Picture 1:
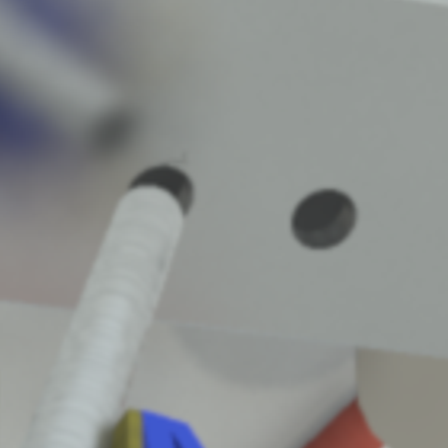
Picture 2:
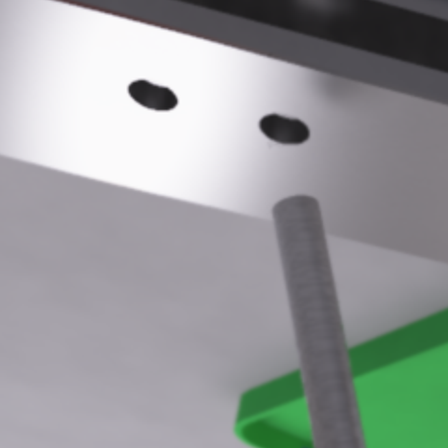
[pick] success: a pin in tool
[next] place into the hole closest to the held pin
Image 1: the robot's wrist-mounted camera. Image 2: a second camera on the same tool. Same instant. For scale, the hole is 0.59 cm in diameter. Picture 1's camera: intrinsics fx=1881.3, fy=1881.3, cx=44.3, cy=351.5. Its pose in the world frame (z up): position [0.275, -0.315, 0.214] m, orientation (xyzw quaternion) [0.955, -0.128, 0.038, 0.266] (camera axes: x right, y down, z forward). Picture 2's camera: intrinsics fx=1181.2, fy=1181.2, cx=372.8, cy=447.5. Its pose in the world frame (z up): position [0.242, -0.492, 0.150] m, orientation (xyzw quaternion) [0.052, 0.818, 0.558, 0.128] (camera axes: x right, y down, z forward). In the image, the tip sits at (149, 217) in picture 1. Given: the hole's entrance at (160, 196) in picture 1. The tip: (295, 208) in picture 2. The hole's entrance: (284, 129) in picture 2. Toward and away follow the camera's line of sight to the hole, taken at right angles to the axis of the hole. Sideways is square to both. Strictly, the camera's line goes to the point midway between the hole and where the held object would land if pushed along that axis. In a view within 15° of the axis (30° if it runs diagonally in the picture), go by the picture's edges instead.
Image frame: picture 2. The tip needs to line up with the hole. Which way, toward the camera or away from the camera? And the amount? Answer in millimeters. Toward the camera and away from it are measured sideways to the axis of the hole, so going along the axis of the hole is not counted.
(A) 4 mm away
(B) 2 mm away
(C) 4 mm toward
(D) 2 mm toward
D
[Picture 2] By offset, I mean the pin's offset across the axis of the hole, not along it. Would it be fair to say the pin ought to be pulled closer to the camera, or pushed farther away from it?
pulled
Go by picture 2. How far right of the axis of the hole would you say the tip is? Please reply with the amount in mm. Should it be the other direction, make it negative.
+3
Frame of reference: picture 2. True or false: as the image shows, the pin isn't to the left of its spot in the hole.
True
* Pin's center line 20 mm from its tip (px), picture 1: (107, 334)
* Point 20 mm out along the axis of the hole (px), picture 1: (211, 310)
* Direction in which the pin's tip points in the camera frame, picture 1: [0.20, -0.47, 0.86]
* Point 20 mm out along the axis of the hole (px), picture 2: (250, 287)
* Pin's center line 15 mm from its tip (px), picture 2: (318, 329)
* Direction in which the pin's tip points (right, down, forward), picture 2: [-0.18, -0.93, 0.32]
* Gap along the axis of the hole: 8 mm
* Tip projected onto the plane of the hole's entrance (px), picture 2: (308, 144)
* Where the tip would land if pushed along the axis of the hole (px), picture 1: (130, 173)
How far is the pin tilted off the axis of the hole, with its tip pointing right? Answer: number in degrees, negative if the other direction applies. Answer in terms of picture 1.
+17
